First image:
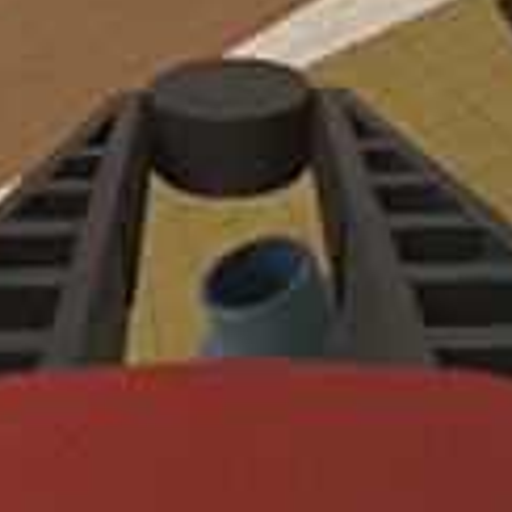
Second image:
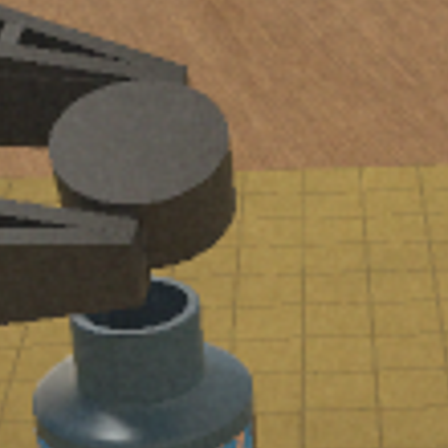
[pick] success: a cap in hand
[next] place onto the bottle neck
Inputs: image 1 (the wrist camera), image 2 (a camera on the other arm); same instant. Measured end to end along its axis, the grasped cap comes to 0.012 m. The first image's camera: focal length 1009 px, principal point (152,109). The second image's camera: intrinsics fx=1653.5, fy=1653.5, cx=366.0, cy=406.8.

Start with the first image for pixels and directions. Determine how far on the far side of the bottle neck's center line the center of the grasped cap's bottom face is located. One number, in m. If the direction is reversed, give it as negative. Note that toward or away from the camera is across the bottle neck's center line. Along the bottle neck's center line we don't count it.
+0.0037

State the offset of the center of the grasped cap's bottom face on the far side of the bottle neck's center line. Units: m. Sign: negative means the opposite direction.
+0.0037

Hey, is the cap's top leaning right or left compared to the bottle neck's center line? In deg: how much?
Right, 21°

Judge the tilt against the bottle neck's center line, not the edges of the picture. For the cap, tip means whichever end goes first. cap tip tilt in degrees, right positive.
-21
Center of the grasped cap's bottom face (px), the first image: (230,162)
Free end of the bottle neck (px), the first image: (254,272)
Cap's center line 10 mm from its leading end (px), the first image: (228,96)
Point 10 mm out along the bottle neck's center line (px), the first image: (227,217)
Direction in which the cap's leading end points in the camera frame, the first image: [0.05, 0.91, 0.40]
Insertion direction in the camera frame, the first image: [0.40, 0.83, 0.40]
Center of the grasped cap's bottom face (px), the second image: (150,207)
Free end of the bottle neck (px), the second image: (134,304)
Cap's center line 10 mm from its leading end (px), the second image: (140,149)
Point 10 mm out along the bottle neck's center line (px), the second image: (127,236)
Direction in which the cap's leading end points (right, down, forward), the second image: [0.02, 0.61, 0.79]
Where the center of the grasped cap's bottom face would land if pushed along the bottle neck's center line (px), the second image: (160,315)
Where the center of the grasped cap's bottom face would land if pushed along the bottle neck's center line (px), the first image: (270,249)
